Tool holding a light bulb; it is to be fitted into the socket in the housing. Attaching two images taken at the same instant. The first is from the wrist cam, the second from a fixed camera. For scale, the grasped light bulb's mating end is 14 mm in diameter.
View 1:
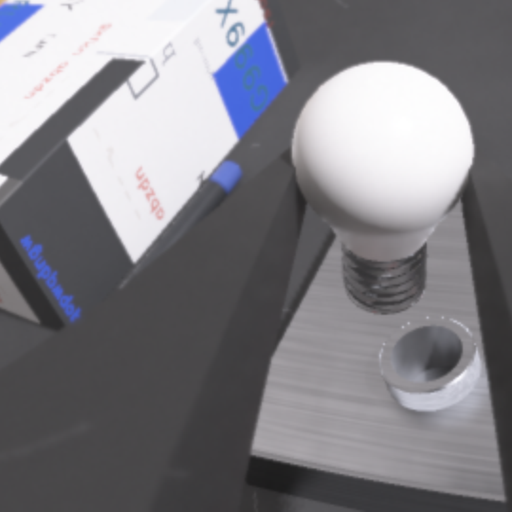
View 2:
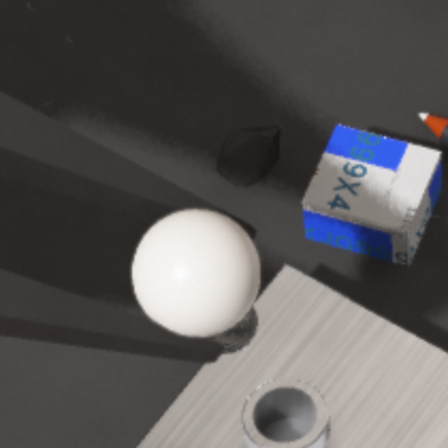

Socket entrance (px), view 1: (426, 353)
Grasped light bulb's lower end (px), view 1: (384, 284)
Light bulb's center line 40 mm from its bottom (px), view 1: (381, 99)
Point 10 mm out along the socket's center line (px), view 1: (415, 321)
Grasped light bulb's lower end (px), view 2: (228, 325)
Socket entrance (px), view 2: (285, 414)
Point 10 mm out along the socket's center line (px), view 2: (282, 391)
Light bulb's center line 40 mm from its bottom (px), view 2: (185, 254)
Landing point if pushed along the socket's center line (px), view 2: (240, 403)
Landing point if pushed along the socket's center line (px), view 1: (425, 395)
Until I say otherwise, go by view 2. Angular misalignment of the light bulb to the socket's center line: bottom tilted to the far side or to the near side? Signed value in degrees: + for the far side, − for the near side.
+11
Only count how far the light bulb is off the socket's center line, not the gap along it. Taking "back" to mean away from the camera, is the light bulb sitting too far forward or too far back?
too far back
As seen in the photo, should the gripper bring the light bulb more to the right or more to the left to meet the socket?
It should bring it more to the right.
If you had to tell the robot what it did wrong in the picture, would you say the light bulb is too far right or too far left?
I'd say it's too far left.
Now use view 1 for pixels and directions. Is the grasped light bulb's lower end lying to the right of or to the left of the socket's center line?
Left
